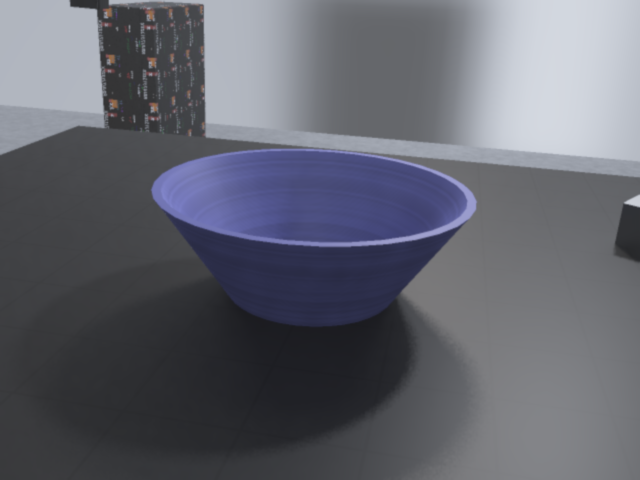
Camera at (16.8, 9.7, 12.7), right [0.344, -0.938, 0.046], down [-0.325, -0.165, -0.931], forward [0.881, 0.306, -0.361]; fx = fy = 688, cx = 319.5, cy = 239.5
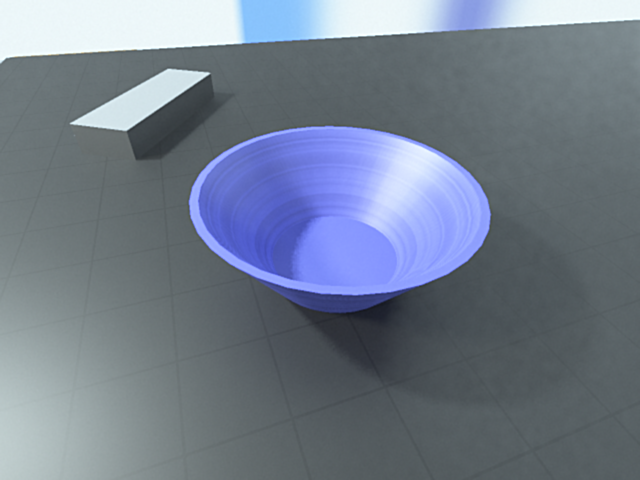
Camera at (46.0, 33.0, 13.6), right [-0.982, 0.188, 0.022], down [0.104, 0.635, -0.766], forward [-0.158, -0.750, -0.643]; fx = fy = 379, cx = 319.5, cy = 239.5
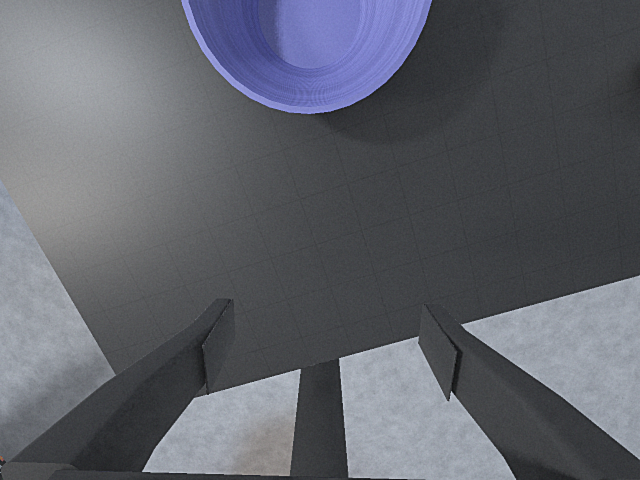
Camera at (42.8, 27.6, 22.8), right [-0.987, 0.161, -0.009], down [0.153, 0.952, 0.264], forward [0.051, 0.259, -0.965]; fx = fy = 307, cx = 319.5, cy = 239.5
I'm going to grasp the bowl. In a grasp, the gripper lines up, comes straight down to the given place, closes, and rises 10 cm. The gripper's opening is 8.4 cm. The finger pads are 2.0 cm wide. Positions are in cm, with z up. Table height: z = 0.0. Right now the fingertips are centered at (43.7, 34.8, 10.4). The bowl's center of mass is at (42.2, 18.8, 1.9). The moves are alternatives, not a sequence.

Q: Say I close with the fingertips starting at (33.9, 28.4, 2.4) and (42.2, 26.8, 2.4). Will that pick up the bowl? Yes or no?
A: No

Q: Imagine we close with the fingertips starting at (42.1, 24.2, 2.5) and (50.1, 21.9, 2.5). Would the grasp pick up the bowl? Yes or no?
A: No
